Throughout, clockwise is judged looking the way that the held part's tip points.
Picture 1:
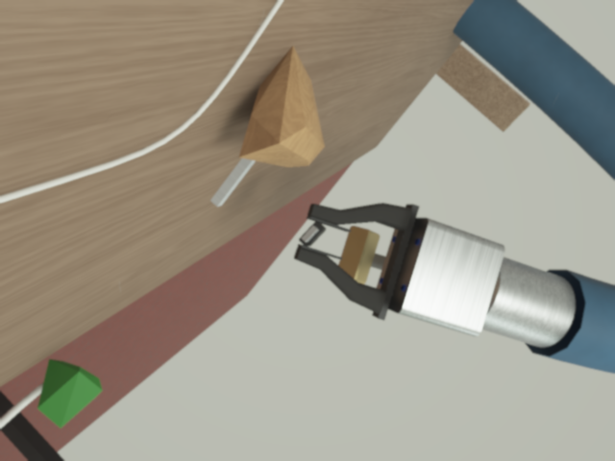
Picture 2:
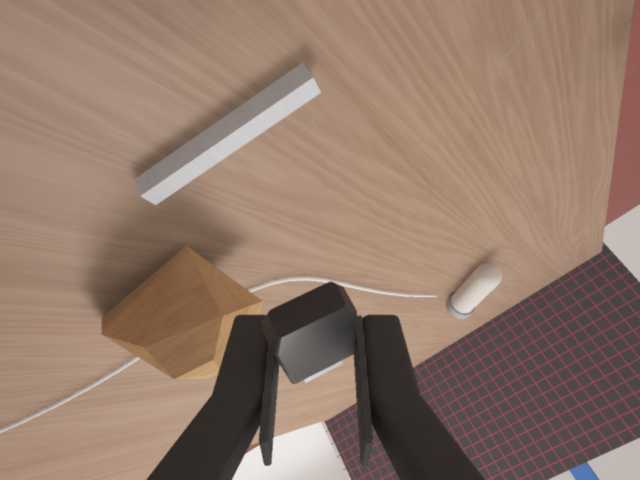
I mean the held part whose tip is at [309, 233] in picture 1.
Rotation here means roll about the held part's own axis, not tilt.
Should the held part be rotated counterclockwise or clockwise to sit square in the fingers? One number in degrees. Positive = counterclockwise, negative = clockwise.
-26
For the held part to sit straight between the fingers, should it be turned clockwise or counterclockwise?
Clockwise
